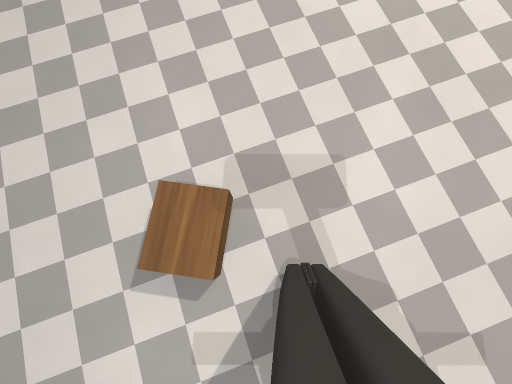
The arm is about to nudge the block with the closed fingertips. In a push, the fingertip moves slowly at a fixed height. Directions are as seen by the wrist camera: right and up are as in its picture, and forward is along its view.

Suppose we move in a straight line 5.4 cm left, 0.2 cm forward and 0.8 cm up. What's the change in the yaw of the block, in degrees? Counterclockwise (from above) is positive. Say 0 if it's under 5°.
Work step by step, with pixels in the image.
The push goes from (304, 278) to (191, 260).
In the image, it goes mostly left.
The center of mass is at (190, 229).
The push's line passes below the center of mass.
Pushing left, below the center of mass, turns it clockwise.
Answer: -44

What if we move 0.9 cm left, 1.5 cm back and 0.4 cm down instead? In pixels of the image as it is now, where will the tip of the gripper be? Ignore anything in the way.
(290, 302)

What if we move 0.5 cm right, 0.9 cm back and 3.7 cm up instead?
(320, 200)
